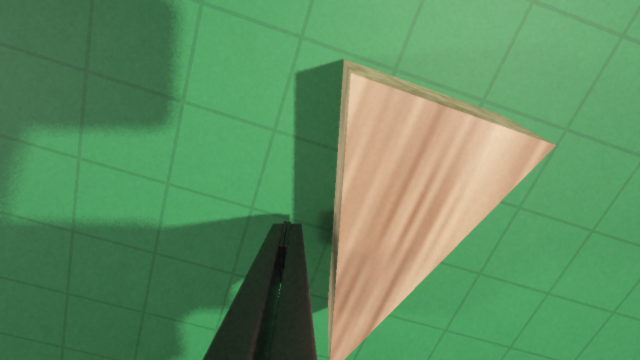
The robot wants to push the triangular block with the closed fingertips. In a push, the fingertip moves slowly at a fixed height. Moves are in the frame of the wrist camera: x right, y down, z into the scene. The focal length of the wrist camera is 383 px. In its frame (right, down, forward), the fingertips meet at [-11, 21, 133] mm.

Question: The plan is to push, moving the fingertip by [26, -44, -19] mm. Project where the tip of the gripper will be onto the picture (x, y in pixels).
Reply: [368, 101]

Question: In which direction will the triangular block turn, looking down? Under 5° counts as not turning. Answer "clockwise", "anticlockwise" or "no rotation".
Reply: clockwise
